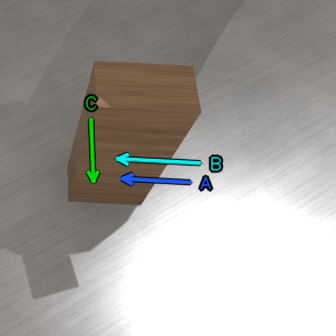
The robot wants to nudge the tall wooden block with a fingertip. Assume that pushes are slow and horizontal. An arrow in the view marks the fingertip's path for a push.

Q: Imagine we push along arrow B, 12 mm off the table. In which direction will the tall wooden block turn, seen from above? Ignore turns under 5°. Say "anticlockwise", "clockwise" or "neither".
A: anticlockwise

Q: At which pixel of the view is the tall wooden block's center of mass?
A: [121, 143]

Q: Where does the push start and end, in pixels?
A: From [199, 163] to [118, 158]
